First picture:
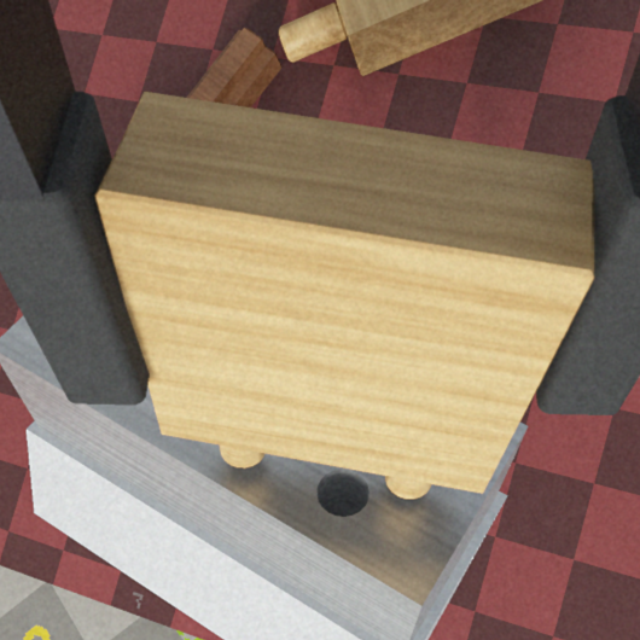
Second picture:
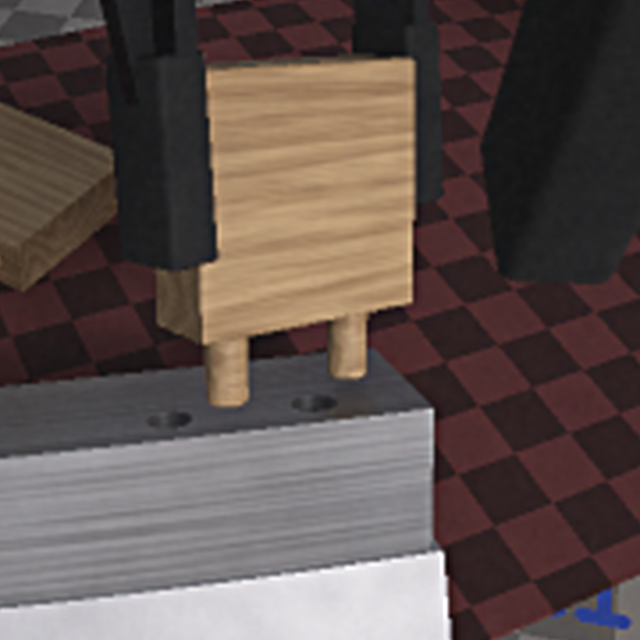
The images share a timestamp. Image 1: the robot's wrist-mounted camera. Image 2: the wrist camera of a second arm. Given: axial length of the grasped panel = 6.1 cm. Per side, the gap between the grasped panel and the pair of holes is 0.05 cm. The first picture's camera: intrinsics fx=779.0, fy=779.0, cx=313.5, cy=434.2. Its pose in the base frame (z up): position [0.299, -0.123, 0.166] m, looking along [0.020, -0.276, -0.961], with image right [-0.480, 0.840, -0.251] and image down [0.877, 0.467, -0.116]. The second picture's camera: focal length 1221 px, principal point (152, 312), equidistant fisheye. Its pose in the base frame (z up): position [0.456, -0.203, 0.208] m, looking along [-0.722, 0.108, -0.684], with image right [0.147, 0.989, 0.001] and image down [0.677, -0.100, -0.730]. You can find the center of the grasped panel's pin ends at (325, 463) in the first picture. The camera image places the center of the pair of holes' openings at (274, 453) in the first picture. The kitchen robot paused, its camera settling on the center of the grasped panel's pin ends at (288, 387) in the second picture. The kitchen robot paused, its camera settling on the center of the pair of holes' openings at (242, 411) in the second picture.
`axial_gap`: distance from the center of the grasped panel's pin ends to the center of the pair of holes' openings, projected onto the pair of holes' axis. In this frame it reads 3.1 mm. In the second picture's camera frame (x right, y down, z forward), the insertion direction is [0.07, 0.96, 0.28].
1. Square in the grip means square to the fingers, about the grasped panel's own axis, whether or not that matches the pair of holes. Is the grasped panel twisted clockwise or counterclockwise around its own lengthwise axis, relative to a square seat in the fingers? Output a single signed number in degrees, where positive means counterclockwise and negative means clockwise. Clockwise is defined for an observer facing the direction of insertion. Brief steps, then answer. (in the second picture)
Across its tip, its midline runs from (209, 405) to (361, 370)
Square in the fingers, that would run from (218, 409) to (351, 367)
So it's rolled about 9° clockwise
=> -9
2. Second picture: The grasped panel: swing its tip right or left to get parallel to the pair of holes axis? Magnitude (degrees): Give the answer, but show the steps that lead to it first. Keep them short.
Tip at (288, 387)
50 mm back along its center line: (286, 120)
If it were straight, that would be at (277, 121)
The difference has a component of 9.0 px right
At about 5.62 px/mm, that's 9.0 / 5.62 = 1.6 mm
Its back end leans asin(1.6 / 50) = 2° that way, so its tip points left
=> 2 degrees right
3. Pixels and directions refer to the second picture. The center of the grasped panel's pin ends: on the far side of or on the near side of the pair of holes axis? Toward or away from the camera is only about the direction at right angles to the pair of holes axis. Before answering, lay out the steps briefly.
The second picture: tip at (288, 387), pair of holes at (242, 411)
The first picture: tip at (325, 463), pair of holes at (274, 453)
Let g be the gap along the axis, d the offset away from the second picture's camera, and s the offset to the right in the second picture
s ≈ 8.8 mm
In the second picture it looks 4.1 mm out along the axis: 0.93 g + 0.36 d - 0.01 s = 4.1
In the first picture it looks 8.2 mm across the axis (right is positive): 0.78 d + 0.63 s = 8.2
Solving: g = 3.2 mm, d = 3.4 mm
=> far side
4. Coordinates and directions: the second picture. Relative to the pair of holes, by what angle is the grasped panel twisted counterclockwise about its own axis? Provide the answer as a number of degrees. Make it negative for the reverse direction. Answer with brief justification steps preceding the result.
Across its tip, its midline runs from (209, 405) to (361, 370)
Matched to the pair of holes, that would run from (196, 394) to (377, 380)
So it's rolled about 22° counterclockwise
=> 22
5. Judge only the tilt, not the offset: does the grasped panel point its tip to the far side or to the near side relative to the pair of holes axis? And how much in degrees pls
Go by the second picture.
1 degree to the near side
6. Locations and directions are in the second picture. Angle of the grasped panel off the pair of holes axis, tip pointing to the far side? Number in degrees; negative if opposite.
-1
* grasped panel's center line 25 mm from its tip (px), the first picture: (333, 379)
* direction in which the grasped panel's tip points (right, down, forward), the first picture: [-0.03, 0.50, 0.87]
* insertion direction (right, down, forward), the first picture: [0.00, 0.50, 0.86]
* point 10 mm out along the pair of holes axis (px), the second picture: (240, 360)
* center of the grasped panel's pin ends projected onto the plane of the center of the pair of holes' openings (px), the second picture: (289, 403)
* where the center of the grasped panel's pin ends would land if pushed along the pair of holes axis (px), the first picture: (325, 472)
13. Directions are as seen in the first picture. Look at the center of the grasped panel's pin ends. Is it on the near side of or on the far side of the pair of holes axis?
near side
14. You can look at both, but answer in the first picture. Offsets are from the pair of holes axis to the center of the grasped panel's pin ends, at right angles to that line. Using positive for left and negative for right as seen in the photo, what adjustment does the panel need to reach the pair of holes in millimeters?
+8.5 mm
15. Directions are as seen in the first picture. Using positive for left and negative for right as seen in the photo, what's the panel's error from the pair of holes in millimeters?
-8.5 mm
